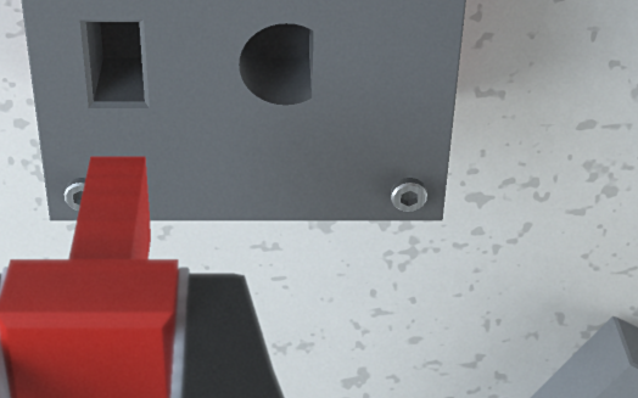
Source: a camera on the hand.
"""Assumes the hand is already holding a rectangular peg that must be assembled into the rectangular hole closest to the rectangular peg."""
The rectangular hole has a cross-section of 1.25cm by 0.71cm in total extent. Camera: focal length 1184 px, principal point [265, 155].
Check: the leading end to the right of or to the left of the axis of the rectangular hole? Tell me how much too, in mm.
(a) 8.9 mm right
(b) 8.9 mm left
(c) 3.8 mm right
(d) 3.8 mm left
c
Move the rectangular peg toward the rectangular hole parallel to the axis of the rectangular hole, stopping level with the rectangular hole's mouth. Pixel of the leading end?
[144, 64]
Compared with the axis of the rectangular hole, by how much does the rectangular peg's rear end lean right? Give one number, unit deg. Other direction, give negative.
0.0
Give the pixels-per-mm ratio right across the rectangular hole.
7.4
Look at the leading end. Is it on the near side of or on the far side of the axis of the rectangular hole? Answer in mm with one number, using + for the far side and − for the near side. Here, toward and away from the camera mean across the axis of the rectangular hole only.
-0.9
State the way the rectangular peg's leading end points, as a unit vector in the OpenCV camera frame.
[0.00, -0.57, 0.82]
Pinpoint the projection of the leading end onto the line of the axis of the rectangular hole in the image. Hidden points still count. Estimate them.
[87, 198]
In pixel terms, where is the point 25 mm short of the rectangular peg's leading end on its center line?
[95, 351]
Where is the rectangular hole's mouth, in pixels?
[115, 65]
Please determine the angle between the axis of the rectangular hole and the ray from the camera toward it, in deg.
30.8°
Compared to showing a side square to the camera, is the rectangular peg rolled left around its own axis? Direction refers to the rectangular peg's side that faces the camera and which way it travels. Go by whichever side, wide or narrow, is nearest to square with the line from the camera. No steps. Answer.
yes
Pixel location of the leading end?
[121, 197]
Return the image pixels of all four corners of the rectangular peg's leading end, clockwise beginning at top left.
[90, 156], [145, 156], [151, 237], [98, 237]
